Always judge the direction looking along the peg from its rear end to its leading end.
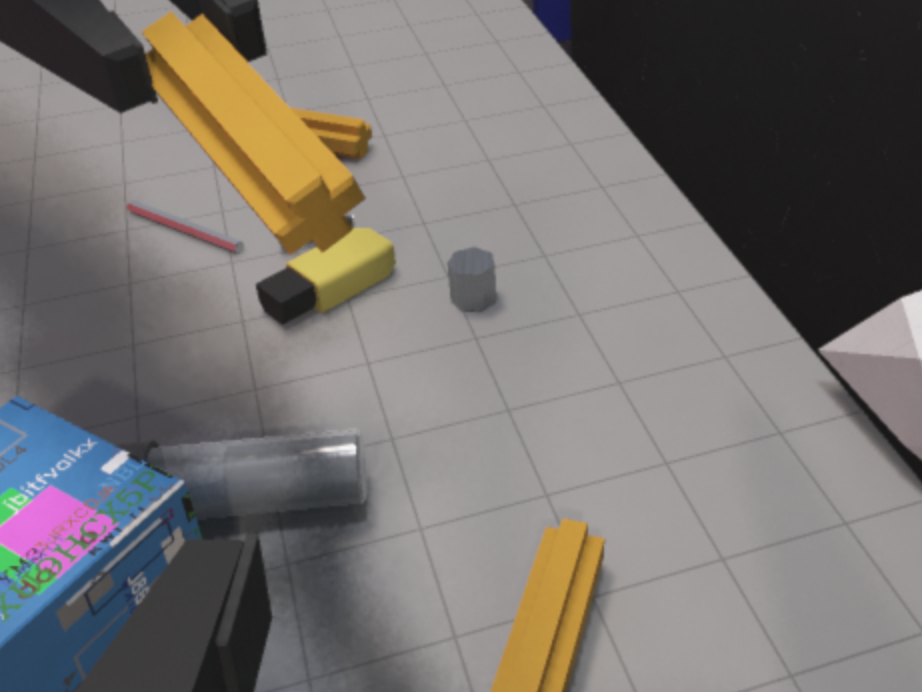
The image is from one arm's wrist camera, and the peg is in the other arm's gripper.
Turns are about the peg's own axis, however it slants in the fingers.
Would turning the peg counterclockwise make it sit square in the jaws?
yes
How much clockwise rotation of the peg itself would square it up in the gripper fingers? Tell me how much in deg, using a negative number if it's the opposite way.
-16.9
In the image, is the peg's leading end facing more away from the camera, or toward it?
toward
